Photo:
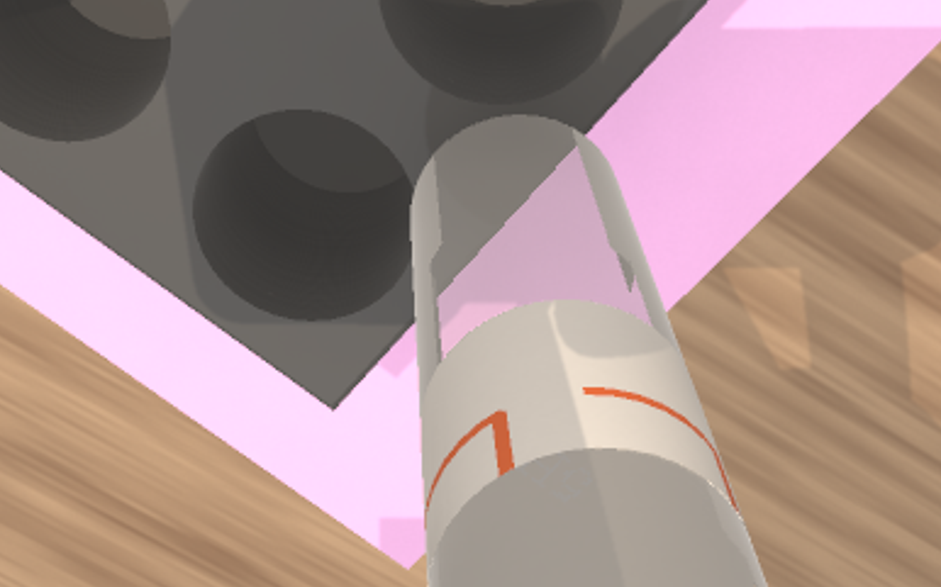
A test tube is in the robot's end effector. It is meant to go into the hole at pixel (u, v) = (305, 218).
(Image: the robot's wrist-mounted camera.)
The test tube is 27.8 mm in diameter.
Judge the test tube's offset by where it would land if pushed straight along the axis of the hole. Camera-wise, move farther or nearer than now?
Farther
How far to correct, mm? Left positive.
27.7 mm
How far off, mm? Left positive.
-27.7 mm
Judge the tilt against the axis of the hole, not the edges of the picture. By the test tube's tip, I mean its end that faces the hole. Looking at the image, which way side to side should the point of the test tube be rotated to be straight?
Right
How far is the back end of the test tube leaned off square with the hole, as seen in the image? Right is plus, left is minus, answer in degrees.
5°
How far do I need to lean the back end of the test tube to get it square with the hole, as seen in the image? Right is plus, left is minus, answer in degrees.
-5°
